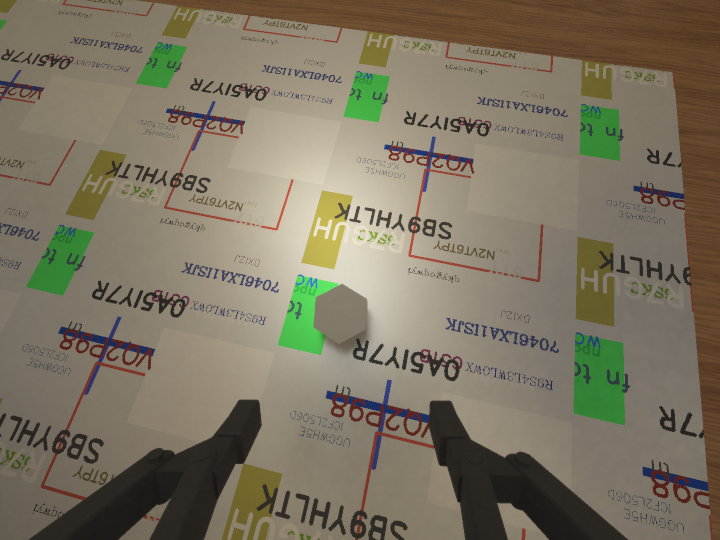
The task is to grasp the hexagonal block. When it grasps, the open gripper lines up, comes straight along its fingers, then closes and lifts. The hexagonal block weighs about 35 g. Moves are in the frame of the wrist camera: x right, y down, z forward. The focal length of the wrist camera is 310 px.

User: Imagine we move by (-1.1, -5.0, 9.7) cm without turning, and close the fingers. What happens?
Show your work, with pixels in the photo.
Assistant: Open fingertips: (289, 281) and (383, 281)
Their height above the table: 3.3 cm
Way in: clear.
The fingers overlap it by 0.3 cm from their tips.
They meet a corner or a slope.
That's too steep for friction to hold.
Answer: It slips out as the fingers close.
